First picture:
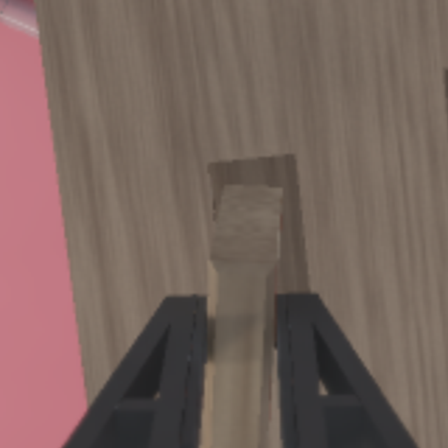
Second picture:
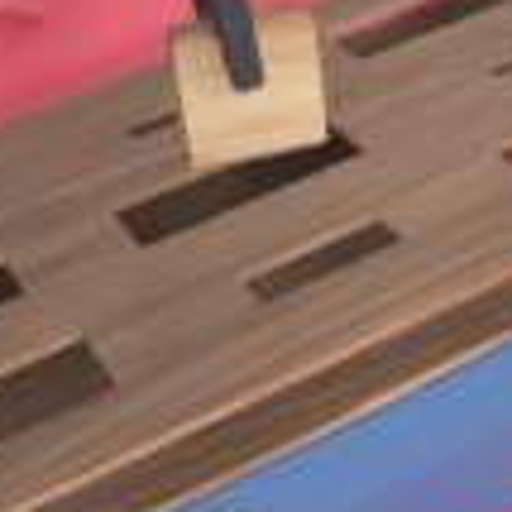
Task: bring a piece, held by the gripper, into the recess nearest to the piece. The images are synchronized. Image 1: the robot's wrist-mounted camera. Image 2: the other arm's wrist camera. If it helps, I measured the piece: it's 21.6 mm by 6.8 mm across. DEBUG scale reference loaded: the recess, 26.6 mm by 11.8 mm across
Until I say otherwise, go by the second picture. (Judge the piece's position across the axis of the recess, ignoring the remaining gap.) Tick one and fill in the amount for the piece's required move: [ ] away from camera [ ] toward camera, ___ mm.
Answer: Away from camera, 2.1 mm
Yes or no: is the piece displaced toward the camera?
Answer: Yes
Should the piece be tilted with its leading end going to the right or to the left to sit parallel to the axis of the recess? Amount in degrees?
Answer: Right, 7°
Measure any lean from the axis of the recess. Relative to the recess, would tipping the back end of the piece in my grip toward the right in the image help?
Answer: No
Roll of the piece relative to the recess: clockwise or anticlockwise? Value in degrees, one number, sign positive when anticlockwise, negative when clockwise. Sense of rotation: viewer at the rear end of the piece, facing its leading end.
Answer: -9
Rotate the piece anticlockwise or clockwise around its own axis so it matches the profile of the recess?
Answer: Anticlockwise
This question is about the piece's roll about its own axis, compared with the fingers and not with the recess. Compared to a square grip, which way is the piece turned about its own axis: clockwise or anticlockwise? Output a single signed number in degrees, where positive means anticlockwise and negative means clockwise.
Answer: -3
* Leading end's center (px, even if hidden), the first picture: [250, 269]
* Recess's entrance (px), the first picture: [262, 253]
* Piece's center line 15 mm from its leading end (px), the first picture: [242, 329]
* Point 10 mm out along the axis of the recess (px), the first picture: [261, 277]
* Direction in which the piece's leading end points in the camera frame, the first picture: [0.02, -0.24, 0.97]
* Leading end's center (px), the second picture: [256, 149]
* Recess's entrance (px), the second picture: [320, 257]
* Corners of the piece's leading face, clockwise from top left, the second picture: [191, 156], [312, 130], [320, 143], [198, 169]
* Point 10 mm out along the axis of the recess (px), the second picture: [306, 207]
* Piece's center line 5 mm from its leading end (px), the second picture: [252, 121]
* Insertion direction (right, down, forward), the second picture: [0.17, 0.85, 0.49]
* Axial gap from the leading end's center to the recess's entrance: 23.6 mm
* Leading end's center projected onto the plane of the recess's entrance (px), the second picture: [291, 272]
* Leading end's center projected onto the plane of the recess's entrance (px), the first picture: [254, 214]
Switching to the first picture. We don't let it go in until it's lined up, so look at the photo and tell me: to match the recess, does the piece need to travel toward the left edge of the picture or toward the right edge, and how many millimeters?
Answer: Toward the right edge, 1.4 mm
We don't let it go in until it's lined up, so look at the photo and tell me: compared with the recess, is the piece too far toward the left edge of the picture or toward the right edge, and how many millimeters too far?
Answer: Toward the left edge, 1.4 mm
